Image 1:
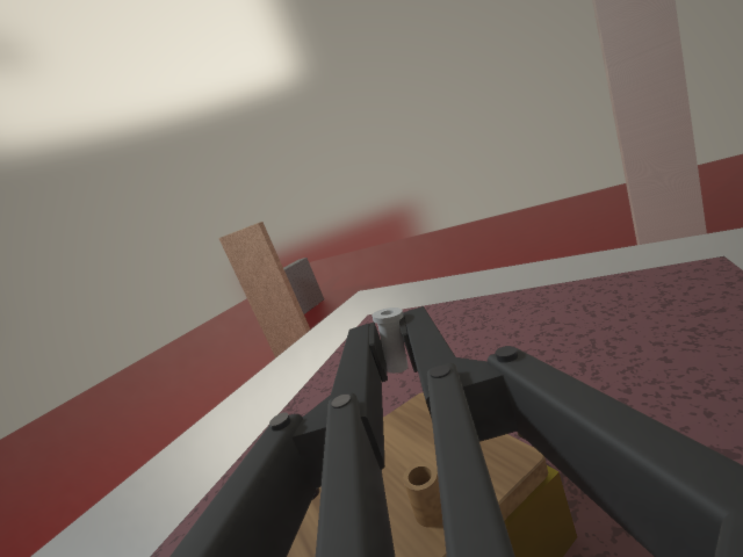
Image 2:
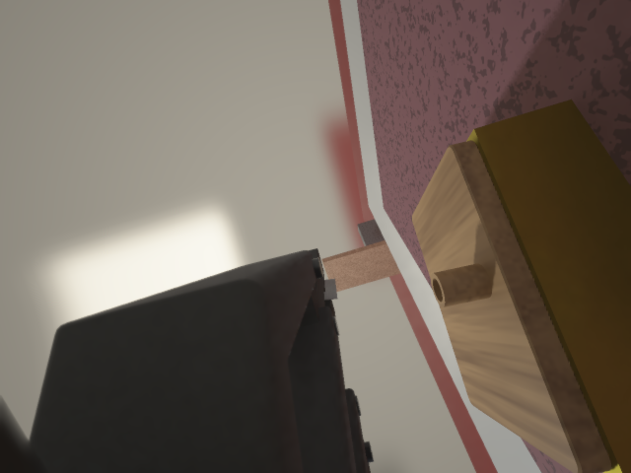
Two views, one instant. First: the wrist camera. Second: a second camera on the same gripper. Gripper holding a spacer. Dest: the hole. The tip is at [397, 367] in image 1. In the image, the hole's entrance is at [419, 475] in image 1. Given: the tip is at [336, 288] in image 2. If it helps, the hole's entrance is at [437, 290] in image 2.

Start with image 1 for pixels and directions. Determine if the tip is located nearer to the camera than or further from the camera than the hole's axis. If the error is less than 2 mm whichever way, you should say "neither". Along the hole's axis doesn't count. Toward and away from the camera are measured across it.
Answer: Further
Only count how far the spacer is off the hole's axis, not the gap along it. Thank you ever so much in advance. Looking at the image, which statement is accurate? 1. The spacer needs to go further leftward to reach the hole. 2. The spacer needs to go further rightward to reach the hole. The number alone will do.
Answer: 1
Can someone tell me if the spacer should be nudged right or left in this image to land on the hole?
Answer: It should be nudged left.
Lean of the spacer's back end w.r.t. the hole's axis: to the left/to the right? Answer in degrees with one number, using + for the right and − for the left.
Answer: 6
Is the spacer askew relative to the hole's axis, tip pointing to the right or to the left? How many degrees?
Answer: 6° left
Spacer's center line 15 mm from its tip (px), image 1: [390, 330]
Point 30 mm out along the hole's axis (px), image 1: [396, 402]
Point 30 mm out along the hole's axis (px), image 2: [354, 307]
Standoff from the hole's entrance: 35.3 mm
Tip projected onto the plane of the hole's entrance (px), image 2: [423, 269]
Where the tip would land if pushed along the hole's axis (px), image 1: [422, 448]
